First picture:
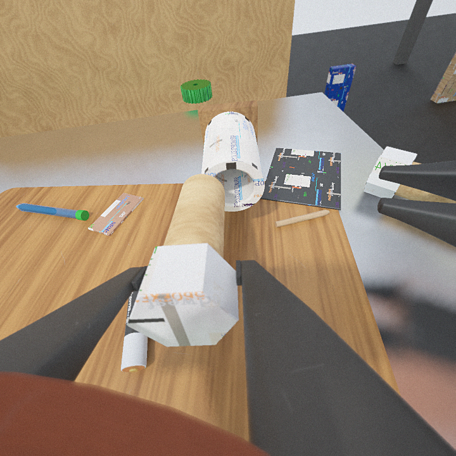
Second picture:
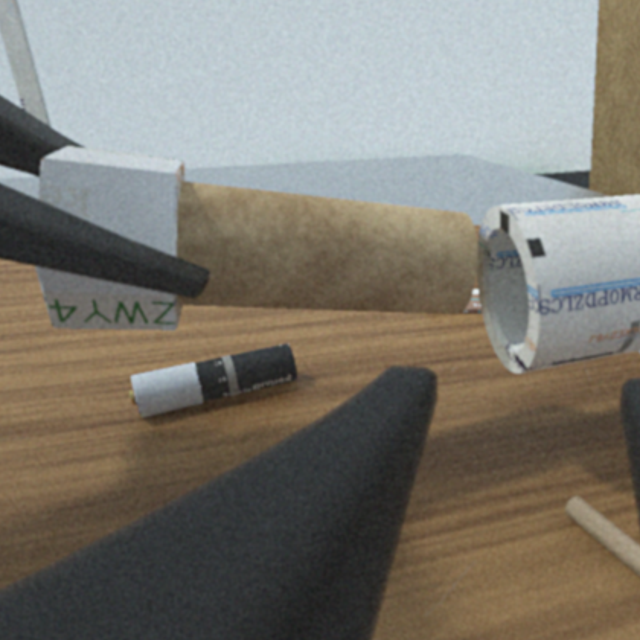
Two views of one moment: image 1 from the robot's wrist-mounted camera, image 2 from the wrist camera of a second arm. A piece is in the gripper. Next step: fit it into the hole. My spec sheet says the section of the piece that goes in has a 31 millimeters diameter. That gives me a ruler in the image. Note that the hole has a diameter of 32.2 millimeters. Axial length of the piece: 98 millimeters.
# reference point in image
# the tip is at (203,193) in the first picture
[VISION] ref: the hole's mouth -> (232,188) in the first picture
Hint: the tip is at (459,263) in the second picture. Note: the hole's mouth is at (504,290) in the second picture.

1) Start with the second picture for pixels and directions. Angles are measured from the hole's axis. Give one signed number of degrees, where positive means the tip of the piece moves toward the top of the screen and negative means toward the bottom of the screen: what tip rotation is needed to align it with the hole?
10
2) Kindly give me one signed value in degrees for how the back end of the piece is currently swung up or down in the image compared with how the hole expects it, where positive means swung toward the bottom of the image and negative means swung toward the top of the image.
-10°
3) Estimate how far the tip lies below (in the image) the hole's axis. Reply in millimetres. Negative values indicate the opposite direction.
-9.4
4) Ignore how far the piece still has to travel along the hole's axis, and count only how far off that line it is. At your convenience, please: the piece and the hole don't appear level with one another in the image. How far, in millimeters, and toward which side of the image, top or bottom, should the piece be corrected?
Toward the bottom, 9.4 mm
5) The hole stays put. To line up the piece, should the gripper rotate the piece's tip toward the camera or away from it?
Rotate the tip 3° toward the camera.
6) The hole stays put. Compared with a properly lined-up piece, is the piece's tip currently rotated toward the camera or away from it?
The tip is rotated 3° away from the camera.
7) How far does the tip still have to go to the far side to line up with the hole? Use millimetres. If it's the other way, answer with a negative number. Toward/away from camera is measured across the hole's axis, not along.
-18.8
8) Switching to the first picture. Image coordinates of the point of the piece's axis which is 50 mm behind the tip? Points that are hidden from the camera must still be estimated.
(195,240)
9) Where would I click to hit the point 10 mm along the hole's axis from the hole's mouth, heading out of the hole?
(232,197)
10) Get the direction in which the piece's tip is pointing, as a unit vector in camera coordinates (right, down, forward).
[0.00, -0.63, 0.78]
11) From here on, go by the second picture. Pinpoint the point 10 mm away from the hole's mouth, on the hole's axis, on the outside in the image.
(470,295)
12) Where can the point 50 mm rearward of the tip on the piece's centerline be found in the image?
(281,250)
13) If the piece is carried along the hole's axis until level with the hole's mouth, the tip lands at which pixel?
(479,261)
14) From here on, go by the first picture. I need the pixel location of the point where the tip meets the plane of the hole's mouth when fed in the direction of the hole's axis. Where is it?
(203,188)
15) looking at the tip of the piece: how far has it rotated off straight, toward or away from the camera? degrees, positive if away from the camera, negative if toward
+10°
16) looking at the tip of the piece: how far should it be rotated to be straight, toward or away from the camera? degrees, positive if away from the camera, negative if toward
-10°
